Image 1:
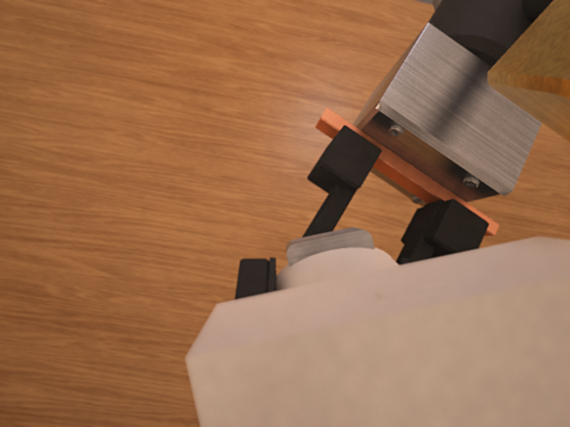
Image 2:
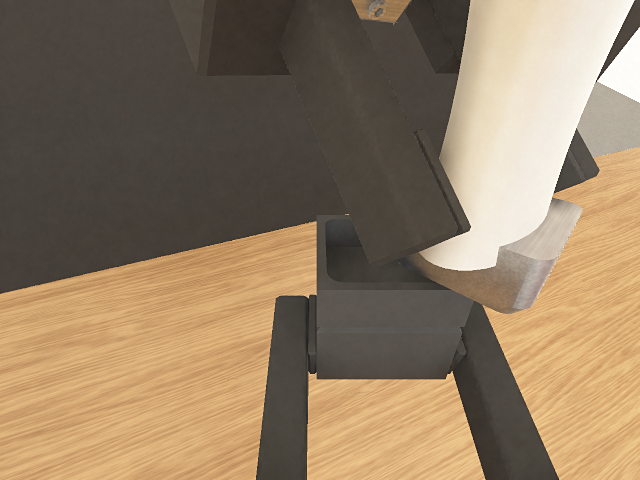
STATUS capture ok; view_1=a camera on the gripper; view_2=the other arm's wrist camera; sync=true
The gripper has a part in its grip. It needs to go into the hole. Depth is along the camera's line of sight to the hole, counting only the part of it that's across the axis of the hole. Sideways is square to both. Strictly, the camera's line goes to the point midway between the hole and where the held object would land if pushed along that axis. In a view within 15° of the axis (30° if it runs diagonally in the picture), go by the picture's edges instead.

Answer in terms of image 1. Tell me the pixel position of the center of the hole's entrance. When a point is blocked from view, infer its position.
(351, 313)

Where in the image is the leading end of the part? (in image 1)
(328, 269)

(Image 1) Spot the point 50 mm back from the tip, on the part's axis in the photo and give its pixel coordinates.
(403, 366)

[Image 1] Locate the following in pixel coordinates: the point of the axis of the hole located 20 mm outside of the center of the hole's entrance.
(373, 346)

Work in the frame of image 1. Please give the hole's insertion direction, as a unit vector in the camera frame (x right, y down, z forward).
[-0.02, -0.03, 1.00]

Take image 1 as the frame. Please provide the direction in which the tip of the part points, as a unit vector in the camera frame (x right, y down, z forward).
[-0.02, -0.03, 1.00]

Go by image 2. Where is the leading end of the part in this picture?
(469, 260)

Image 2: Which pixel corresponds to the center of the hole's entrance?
(382, 245)

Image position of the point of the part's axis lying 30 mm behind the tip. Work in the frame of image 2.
(527, 78)

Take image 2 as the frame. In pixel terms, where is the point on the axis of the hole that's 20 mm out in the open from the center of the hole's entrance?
(395, 150)

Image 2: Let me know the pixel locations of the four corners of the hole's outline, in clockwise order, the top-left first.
(324, 218), (422, 218), (461, 282), (327, 282)

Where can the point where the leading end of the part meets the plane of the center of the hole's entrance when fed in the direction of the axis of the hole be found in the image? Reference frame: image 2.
(466, 268)

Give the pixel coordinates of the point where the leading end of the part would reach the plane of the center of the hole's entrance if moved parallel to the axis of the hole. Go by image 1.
(327, 267)

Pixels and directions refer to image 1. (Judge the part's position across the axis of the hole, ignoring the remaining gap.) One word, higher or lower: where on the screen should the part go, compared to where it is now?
lower

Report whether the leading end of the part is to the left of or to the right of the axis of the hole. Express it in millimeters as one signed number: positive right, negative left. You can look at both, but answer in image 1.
-8

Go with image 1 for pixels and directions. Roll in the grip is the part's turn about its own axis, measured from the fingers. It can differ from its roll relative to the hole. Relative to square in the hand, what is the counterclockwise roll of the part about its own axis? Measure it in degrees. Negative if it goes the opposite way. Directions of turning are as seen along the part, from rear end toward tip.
12
